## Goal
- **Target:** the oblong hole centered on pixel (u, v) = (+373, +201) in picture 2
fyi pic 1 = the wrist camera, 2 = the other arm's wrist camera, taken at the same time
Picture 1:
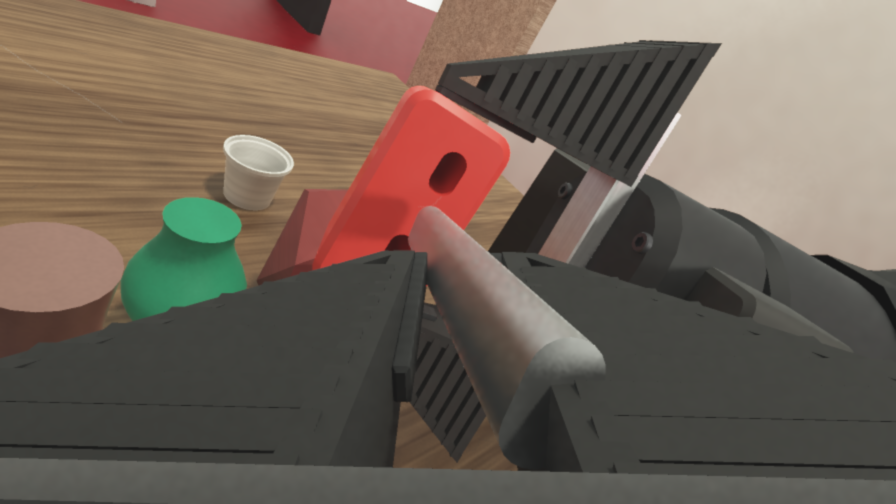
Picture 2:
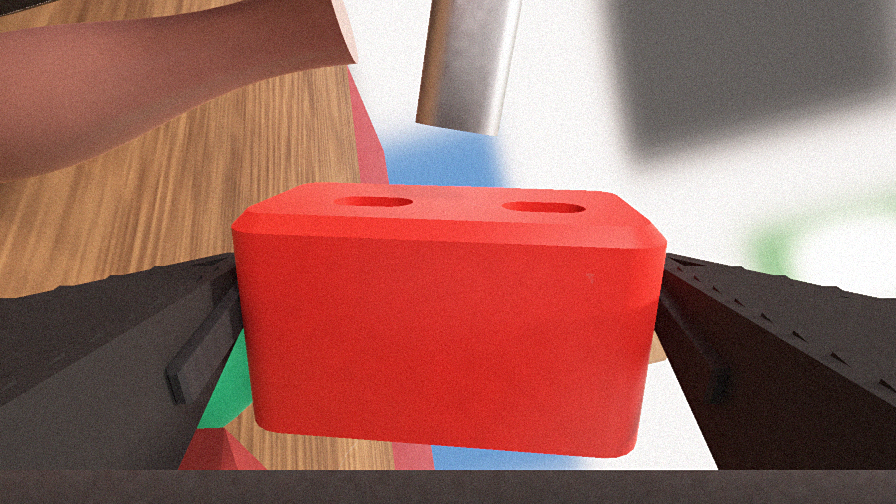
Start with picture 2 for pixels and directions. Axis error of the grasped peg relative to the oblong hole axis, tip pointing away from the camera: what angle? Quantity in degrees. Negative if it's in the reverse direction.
0
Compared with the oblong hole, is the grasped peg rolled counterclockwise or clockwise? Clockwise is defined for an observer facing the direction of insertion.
counterclockwise
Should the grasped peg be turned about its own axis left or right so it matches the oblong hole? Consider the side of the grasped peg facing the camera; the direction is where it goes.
left
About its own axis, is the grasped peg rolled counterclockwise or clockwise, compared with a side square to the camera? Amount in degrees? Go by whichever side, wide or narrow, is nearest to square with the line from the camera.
counterclockwise, 4 deg
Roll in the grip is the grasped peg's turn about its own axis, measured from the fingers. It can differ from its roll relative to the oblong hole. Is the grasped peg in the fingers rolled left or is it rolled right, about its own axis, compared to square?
left
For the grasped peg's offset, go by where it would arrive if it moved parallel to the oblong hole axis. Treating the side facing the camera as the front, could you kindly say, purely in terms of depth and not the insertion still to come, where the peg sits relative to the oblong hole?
In front of it
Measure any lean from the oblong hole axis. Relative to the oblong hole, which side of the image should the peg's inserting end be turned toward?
Right
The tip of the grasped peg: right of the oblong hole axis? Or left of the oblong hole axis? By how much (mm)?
right, 10 mm
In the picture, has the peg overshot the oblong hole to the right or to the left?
It has overshot to the right.
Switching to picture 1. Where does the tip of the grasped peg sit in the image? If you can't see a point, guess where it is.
(426, 229)
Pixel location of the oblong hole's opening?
(397, 254)
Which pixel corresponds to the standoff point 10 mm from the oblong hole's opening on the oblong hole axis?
(397, 272)
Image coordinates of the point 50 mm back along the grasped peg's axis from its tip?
(489, 318)
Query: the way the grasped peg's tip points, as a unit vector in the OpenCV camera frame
[-0.17, -0.22, 0.96]
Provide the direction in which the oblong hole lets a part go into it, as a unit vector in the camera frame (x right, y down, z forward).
[-0.11, -0.35, 0.93]
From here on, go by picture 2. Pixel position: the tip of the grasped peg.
(456, 129)
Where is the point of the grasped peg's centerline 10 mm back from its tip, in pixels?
(471, 36)
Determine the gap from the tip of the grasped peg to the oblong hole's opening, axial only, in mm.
9 mm
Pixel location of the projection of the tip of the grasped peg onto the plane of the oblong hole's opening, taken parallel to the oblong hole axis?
(455, 204)
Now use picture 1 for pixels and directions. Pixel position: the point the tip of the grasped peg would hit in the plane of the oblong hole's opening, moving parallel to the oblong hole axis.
(423, 217)
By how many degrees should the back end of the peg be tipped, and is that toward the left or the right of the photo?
4°, toward the left.
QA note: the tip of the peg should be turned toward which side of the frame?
Right
